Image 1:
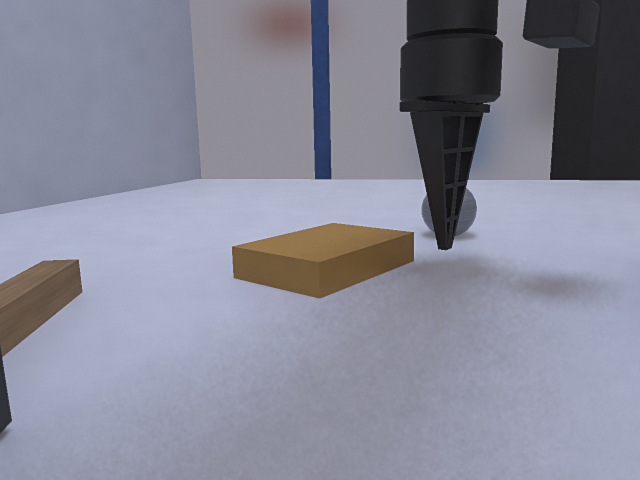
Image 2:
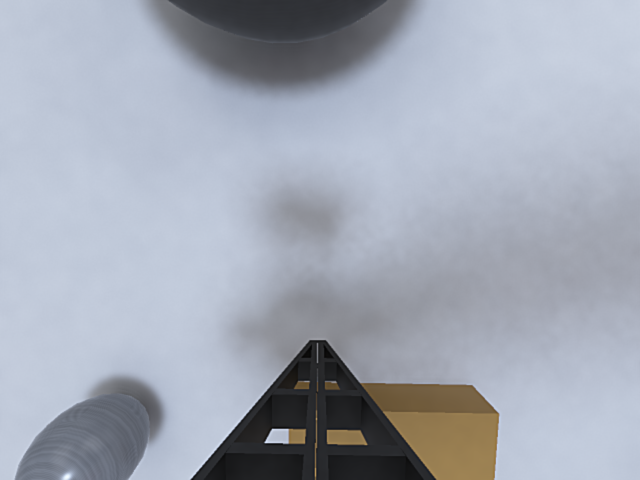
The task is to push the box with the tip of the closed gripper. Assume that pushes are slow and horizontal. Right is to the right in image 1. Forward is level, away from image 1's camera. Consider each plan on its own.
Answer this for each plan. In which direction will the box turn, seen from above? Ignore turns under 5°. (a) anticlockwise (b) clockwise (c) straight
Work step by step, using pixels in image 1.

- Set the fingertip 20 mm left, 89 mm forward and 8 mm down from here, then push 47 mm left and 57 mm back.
Center of mass: (327, 254)
Path: (397, 235) to (346, 251)
Looking along the push, its line passes 1 mm right of the center of mass.
That leaves almost no lever to turn it.
Answer: c

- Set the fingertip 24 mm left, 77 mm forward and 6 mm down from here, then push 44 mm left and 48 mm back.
Center of mass: (327, 254)
Path: (395, 236) to (346, 249)
The line of the push goes through the center of mass.
That leaves almost no lever to turn it.
Answer: c
